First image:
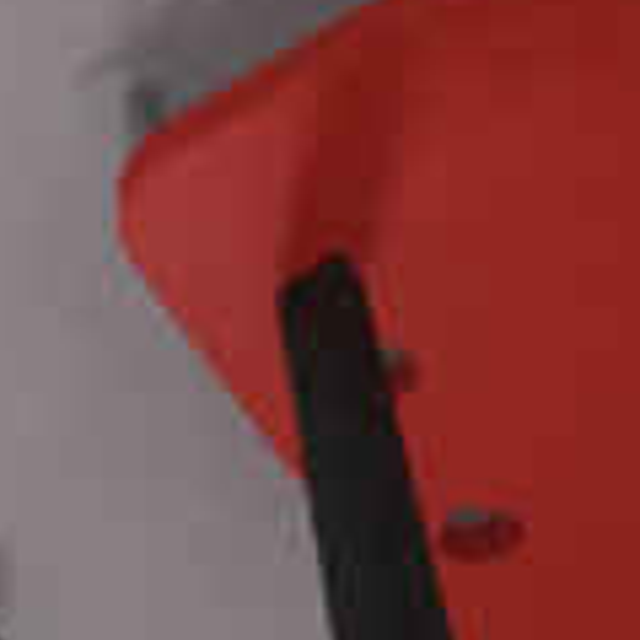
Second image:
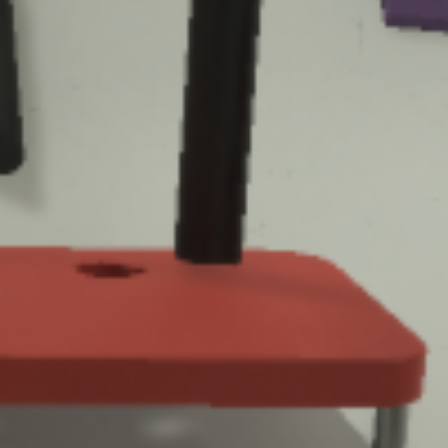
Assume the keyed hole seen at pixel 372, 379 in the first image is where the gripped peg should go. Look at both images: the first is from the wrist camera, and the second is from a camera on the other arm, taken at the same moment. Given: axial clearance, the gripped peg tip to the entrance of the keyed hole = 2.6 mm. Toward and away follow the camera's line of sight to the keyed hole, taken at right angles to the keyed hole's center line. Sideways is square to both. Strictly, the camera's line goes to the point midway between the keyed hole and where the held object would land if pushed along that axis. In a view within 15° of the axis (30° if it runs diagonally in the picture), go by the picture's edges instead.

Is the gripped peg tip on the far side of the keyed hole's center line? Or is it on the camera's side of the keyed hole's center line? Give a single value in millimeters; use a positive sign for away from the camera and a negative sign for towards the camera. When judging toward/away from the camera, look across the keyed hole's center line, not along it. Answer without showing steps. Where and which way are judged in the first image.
-16.0
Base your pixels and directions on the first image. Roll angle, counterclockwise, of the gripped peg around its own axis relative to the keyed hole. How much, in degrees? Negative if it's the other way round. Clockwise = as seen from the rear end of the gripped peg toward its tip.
-40.3
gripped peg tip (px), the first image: (321, 301)
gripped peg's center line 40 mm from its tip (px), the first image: (373, 551)
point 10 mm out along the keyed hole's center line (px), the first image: (384, 433)
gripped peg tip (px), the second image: (203, 257)
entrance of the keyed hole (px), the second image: (107, 269)
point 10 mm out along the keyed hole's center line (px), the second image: (110, 213)
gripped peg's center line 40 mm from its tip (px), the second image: (219, 26)
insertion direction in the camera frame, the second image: [-0.03, 0.97, 0.24]
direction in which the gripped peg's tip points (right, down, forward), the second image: [-0.03, 0.97, 0.24]
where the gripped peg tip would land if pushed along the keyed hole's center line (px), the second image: (202, 271)
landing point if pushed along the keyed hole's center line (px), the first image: (318, 288)
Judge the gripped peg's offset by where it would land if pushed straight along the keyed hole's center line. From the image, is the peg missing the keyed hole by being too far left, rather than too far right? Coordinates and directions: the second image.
No
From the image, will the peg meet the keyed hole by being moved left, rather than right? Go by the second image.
Yes
